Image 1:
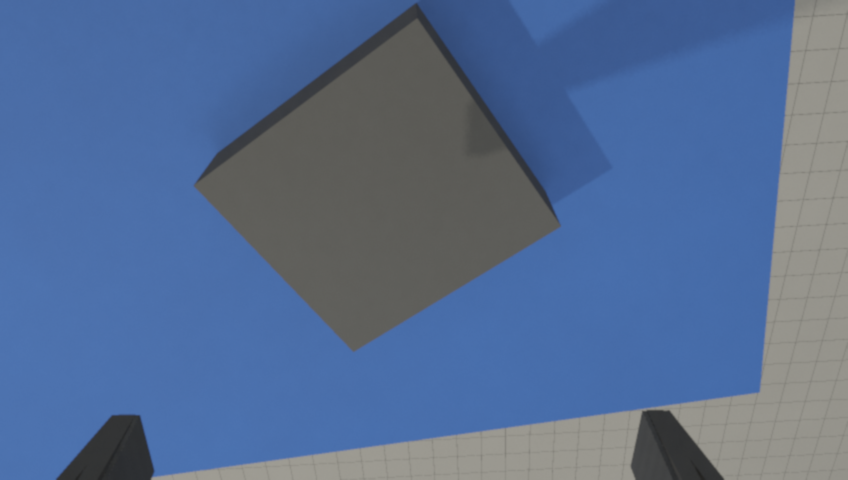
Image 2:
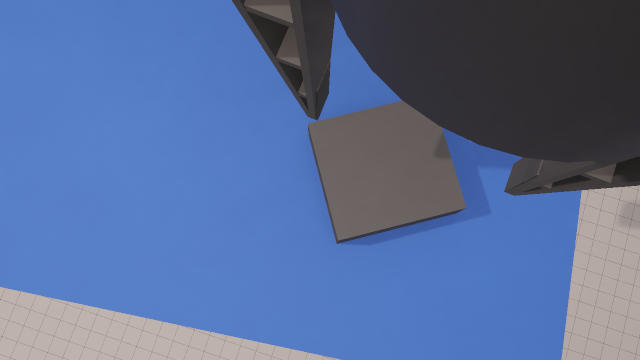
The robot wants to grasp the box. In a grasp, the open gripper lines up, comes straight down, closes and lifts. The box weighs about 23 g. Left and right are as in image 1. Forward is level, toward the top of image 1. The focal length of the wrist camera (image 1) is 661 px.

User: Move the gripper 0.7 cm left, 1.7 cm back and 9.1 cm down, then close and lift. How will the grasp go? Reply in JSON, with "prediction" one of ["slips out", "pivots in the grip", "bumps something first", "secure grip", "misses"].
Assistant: {"prediction": "slips out"}
